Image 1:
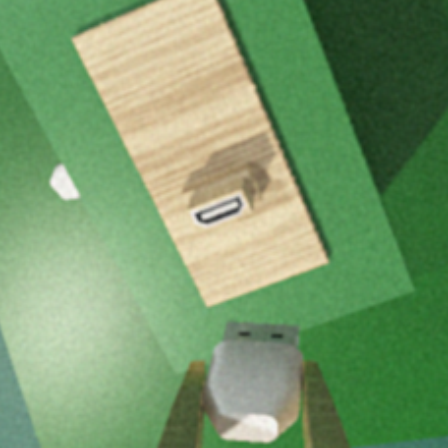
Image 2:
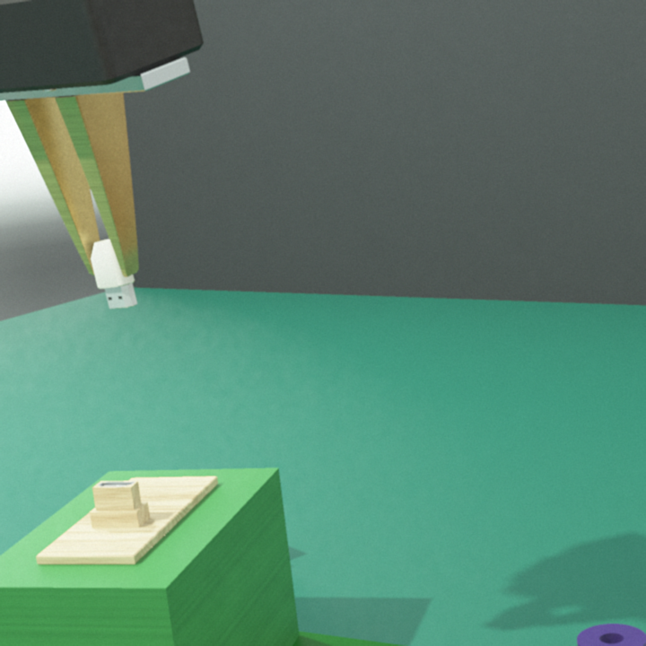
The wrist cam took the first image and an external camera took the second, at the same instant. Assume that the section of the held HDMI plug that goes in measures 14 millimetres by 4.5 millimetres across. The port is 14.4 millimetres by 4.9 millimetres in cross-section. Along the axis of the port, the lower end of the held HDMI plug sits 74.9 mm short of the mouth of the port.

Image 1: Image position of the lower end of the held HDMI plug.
(263, 332)
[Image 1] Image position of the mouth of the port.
(219, 211)
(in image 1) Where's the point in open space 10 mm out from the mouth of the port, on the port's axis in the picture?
(217, 225)
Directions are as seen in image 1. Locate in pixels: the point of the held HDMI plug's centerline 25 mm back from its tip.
(248, 417)
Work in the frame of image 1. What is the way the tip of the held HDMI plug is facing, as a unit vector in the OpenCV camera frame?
[0.11, -0.42, 0.90]
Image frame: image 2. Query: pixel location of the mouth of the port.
(115, 484)
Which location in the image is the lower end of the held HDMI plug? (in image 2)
(121, 306)
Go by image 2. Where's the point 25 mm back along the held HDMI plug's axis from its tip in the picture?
(107, 246)
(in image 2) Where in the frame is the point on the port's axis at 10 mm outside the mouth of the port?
(112, 461)
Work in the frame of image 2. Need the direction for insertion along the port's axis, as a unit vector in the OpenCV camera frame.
[0.11, 0.97, 0.20]
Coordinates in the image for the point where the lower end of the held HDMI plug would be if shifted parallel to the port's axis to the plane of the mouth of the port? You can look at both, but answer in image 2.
(147, 483)
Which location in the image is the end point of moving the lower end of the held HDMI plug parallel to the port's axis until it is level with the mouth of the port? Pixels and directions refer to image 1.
(265, 193)
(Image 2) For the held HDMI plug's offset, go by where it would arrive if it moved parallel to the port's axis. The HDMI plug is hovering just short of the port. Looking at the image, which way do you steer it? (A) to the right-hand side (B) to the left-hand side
B
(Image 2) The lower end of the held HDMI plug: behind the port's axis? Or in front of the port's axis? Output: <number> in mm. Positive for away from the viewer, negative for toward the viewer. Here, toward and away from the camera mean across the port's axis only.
-6.0
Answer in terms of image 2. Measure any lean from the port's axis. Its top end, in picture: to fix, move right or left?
right
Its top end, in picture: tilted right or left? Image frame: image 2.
left
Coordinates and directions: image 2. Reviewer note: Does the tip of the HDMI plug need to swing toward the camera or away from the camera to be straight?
The tip needs to swing 2° away from the camera.
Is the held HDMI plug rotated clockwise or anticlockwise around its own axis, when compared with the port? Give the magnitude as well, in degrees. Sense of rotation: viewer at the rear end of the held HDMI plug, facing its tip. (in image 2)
Clockwise, 23 deg
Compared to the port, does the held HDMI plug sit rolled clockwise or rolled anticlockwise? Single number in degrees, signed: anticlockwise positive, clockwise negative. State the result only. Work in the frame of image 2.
-23
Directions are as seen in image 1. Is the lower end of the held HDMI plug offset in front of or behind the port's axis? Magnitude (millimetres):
In front, 6.9 mm
